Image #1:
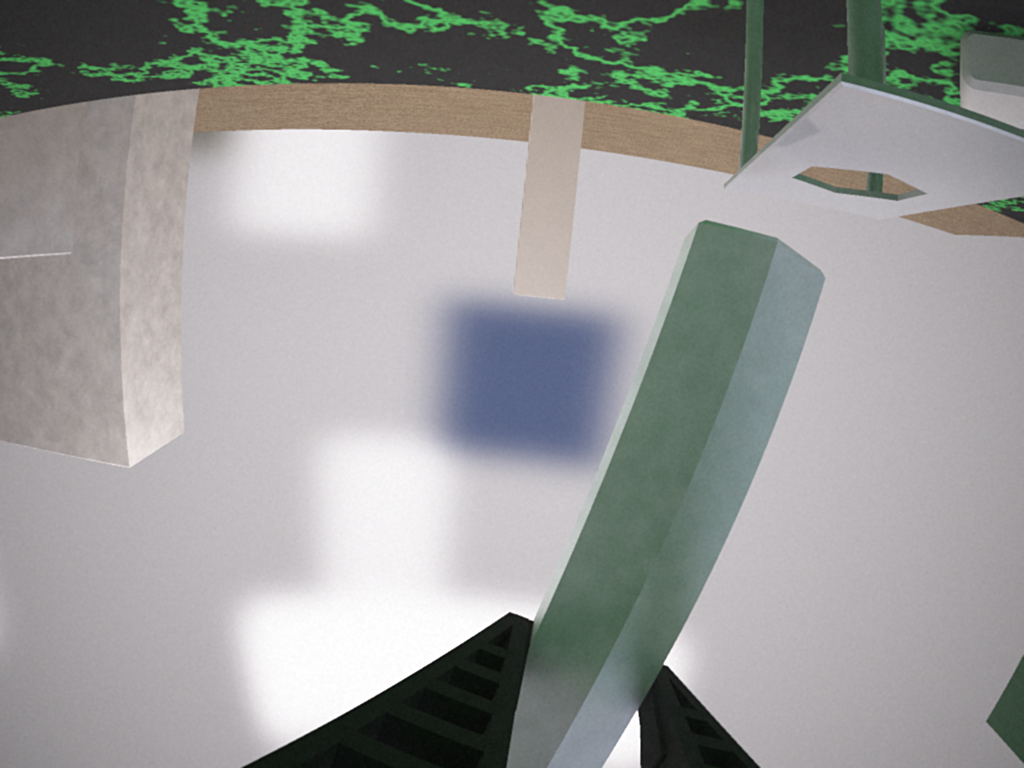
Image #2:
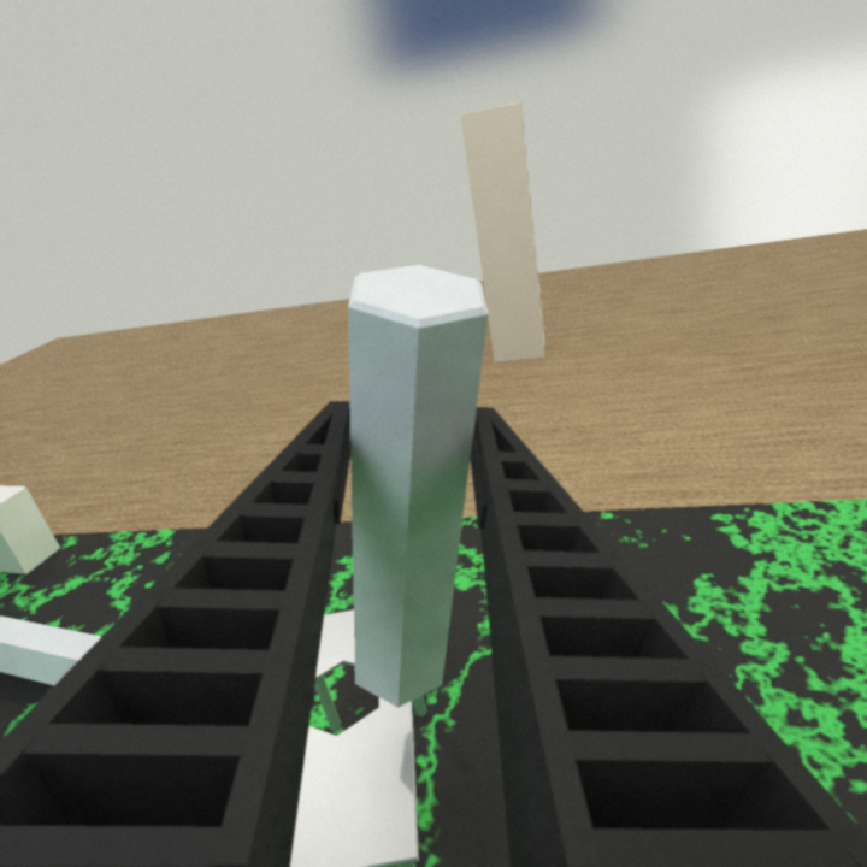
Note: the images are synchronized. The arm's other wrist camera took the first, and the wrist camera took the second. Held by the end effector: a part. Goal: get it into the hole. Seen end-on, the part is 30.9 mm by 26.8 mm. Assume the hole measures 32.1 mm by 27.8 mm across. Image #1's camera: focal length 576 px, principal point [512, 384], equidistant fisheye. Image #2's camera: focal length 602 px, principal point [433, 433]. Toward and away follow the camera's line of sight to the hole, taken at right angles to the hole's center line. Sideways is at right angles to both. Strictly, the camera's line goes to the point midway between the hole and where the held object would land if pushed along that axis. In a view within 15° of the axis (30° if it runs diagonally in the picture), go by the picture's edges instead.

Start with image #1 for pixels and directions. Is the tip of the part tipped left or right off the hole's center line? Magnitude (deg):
right, 10°
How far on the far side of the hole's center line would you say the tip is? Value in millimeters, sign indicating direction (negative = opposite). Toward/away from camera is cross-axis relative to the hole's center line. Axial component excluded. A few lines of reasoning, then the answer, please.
Image #1: tip at [754, 250], hole at [858, 184]
Image #2: tip at [399, 664], hole at [340, 695]
Let g be the gap along the axis, d the offset away from image #1's camera, and s the offset to the right in image #1
s ≈ -21.0 mm
In image #1 it looks 15.7 mm out along the axis: 0.98 g + 0.2 d + 0.02 s = 15.7
In image #2 it looks 1.1 mm out along the axis: 0.69 g + 0.72 d + 0.03 s = 1.1
Solving: g = 19.8 mm, d = -16.6 mm
=> -16.6
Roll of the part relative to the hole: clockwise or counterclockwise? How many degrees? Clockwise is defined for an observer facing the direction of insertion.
clockwise, 3°
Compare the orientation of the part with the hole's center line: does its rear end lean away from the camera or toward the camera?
toward
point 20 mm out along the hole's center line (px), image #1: [849, 273]
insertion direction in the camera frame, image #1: [0.10, -0.97, -0.22]
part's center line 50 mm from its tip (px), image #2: [404, 555]
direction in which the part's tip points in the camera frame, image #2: [-0.06, 0.82, 0.57]
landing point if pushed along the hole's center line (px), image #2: [410, 705]
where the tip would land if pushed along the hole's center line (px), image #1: [763, 155]
